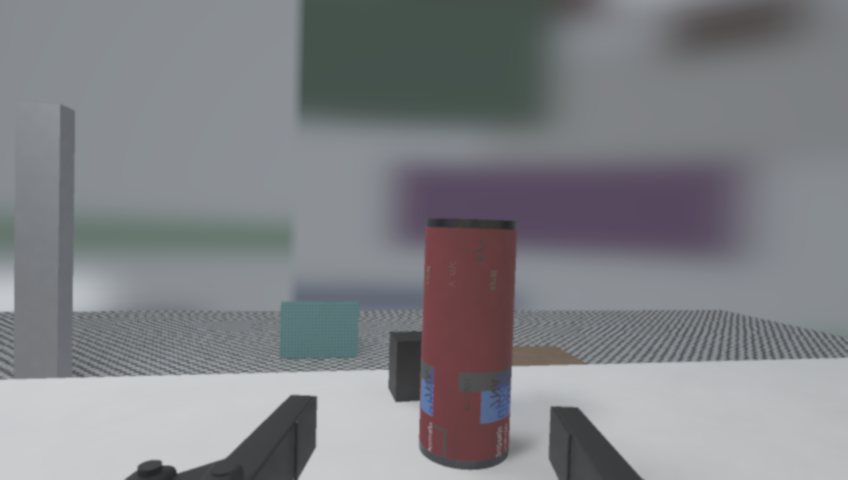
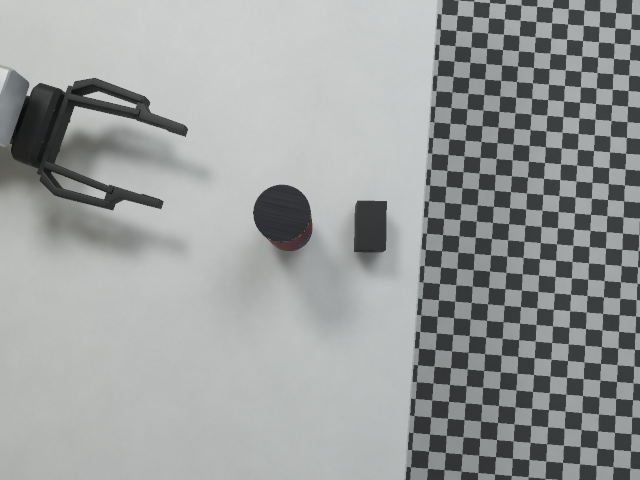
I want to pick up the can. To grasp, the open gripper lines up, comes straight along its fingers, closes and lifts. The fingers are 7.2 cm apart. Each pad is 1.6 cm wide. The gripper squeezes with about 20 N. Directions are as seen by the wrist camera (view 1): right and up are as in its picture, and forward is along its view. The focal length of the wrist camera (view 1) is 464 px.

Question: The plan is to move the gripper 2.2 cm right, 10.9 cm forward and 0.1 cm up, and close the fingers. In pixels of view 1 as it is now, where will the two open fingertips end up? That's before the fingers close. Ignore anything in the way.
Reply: (403, 341) and (536, 346)

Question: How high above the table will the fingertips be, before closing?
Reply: 6.6 cm

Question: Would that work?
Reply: No

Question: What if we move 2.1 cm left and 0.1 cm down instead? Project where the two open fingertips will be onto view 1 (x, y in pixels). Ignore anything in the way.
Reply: (250, 426) and (481, 437)

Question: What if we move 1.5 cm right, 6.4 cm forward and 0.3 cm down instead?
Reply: (382, 371) and (543, 378)
